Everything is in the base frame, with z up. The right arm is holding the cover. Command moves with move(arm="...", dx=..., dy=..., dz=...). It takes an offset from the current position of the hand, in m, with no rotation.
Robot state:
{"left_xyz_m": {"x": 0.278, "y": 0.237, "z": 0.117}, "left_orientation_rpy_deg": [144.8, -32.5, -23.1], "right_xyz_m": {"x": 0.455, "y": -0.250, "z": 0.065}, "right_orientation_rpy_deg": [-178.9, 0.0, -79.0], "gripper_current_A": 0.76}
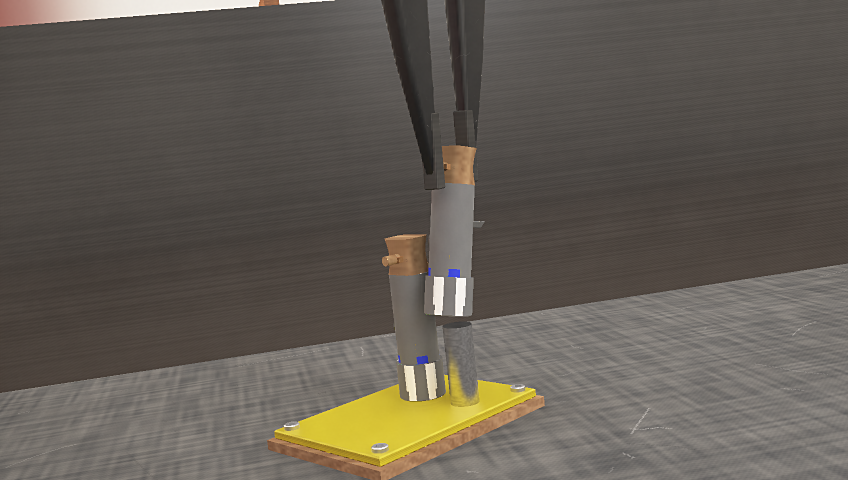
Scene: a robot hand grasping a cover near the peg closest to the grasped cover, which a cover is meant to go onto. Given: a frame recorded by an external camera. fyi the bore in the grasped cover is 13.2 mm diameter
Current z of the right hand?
0.065 m
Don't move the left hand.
move(arm="left", dx=0.000, dy=0.000, dz=0.000)
